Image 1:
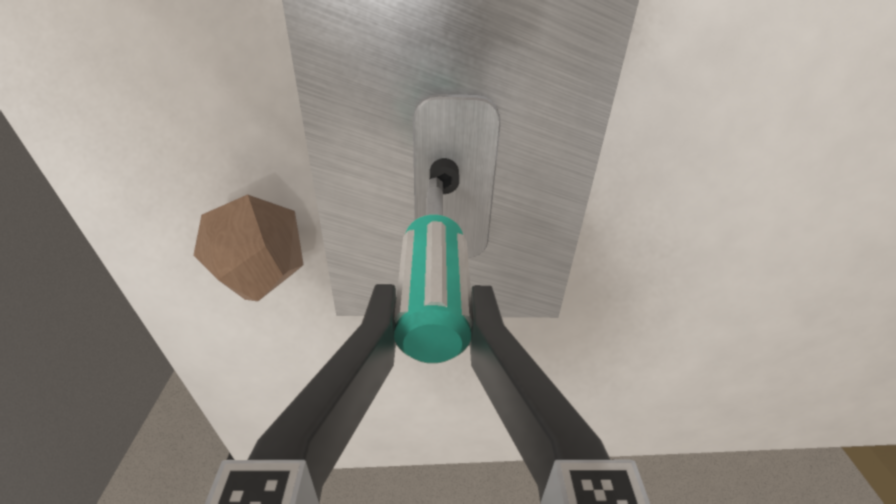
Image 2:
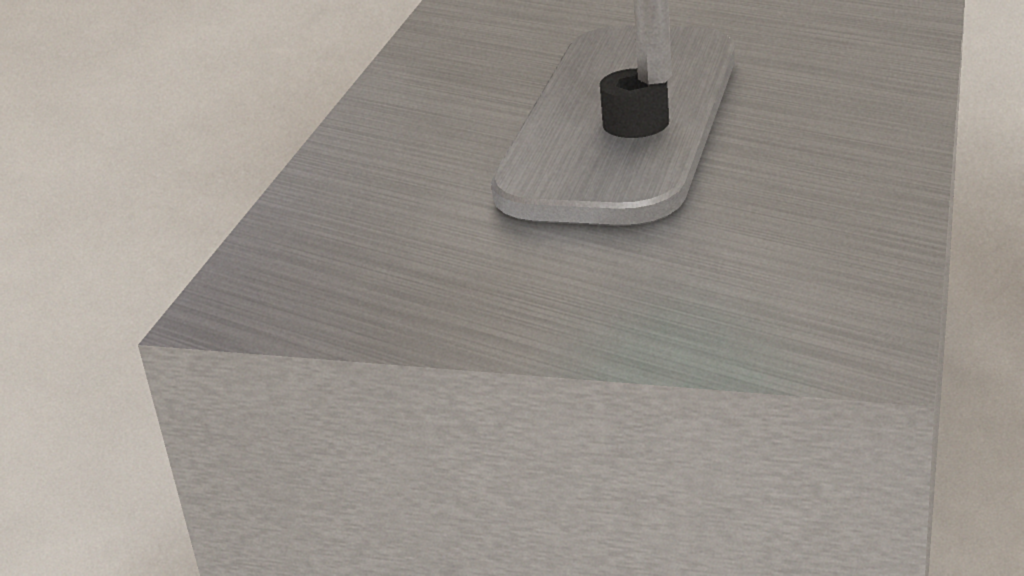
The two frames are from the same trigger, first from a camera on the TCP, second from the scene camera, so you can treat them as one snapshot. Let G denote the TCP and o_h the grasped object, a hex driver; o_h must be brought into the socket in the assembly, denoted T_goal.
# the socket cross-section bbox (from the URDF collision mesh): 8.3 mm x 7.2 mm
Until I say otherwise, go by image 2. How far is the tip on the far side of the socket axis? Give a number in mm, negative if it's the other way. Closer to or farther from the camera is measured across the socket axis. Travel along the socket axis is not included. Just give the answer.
+0.4
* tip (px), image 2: [655, 79]
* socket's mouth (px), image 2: [633, 82]
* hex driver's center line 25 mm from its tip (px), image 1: [434, 210]
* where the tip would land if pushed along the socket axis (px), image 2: [655, 79]
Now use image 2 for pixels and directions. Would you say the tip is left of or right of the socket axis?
right
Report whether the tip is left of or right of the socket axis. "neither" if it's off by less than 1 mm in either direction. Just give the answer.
right
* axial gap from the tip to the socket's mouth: 0.2 mm
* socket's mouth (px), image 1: [444, 181]
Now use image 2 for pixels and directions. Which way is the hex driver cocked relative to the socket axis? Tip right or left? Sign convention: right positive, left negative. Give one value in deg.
0
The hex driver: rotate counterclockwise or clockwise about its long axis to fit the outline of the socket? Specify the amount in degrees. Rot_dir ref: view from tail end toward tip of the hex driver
12° counterclockwise
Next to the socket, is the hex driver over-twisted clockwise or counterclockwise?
clockwise
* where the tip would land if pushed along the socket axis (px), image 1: [435, 183]
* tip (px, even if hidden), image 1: [435, 183]
